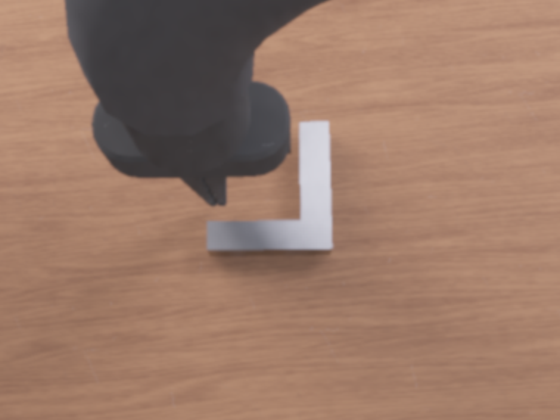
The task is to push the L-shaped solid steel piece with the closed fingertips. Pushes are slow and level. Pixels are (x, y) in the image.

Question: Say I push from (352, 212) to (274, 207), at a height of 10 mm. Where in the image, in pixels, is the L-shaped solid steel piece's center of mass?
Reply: (290, 208)

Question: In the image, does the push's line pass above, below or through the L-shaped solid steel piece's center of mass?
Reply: Through it

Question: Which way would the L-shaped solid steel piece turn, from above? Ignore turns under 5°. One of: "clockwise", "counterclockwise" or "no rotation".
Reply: no rotation
